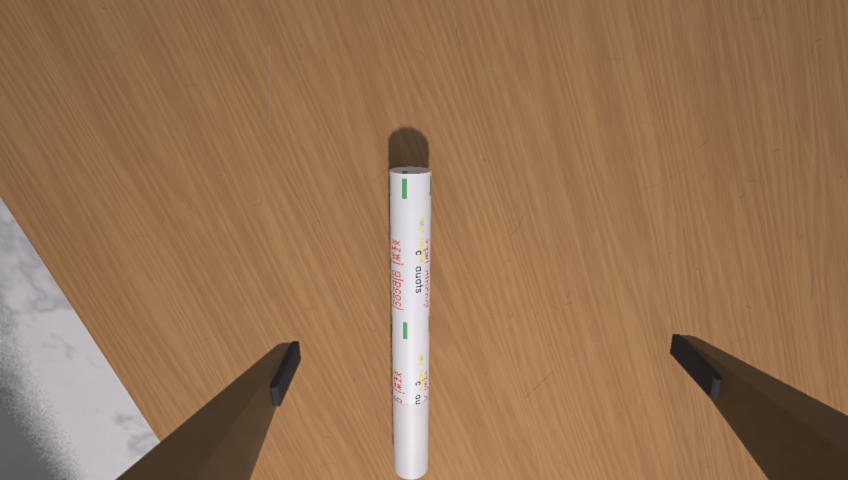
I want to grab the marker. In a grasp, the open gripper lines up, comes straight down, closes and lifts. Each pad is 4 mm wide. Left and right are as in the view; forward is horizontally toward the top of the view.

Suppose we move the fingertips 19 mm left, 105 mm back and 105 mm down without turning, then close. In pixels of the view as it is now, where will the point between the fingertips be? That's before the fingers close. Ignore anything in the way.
(409, 429)

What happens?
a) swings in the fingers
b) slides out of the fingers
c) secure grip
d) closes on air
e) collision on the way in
c
